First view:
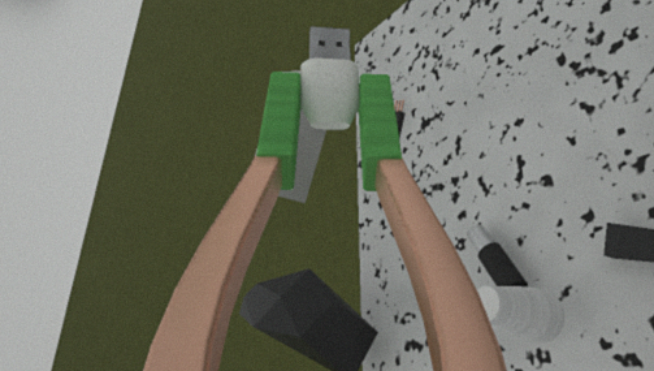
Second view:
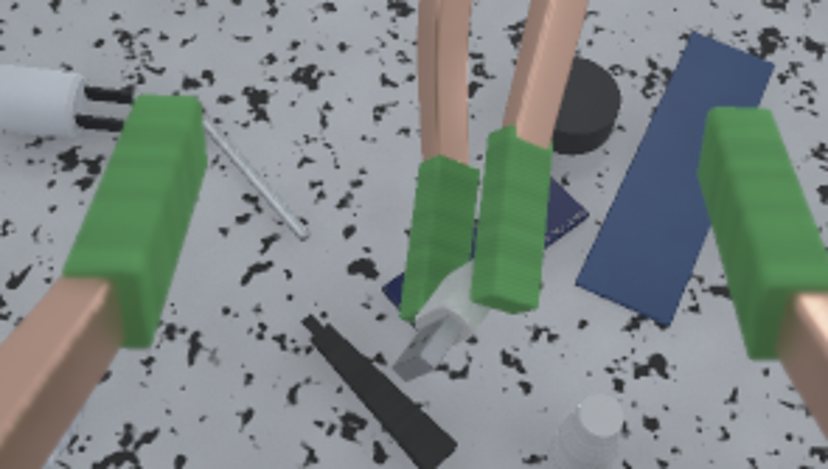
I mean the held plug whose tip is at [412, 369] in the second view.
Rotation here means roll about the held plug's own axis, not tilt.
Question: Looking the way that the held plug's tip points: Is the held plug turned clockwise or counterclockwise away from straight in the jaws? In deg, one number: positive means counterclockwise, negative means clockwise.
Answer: -7.4
